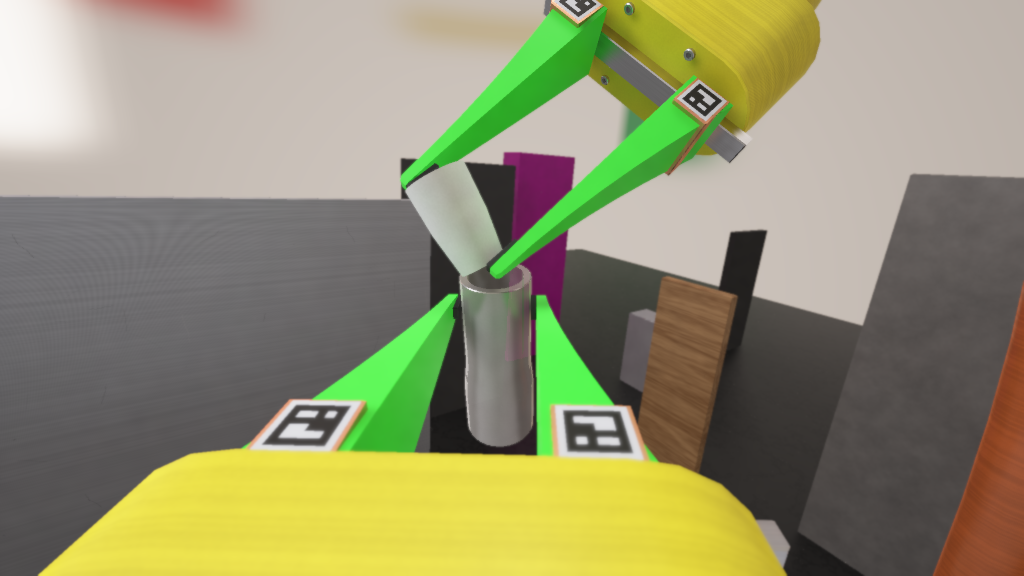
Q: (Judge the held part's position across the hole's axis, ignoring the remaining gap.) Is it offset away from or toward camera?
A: Toward
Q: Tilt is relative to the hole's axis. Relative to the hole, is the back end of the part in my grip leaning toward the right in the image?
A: No
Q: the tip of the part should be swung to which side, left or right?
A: left
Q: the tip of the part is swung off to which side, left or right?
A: right
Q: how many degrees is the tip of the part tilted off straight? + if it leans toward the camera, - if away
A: +20.2°
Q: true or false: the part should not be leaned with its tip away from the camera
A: false
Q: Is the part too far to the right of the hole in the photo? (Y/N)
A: N
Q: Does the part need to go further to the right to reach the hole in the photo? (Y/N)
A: Y
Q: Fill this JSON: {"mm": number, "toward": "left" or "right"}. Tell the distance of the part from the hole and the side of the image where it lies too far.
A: {"mm": 5.0, "toward": "left"}
